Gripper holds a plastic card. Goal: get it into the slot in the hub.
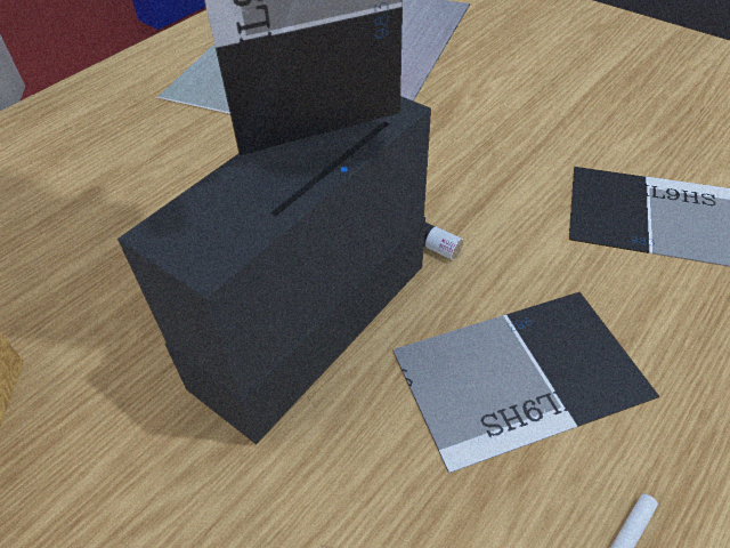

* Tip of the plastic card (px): (322, 133)
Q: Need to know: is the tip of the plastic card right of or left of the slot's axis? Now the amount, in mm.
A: Left, 2.9 mm
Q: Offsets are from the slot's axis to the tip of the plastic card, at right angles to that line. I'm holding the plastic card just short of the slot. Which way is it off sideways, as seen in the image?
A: Left.
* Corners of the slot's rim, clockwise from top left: (269, 213), (383, 121), (389, 123), (276, 216)
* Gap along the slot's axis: 5.0 mm
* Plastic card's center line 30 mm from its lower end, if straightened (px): (313, 43)
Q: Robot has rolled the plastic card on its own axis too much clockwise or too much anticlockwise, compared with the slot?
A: clockwise
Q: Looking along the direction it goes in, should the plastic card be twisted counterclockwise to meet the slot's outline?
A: Yes.
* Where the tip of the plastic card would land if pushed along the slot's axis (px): (323, 145)
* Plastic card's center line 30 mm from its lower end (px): (313, 43)
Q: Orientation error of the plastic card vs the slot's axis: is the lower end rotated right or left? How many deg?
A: 0°
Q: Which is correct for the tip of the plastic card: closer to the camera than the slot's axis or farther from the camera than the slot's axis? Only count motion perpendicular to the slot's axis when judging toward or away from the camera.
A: Farther
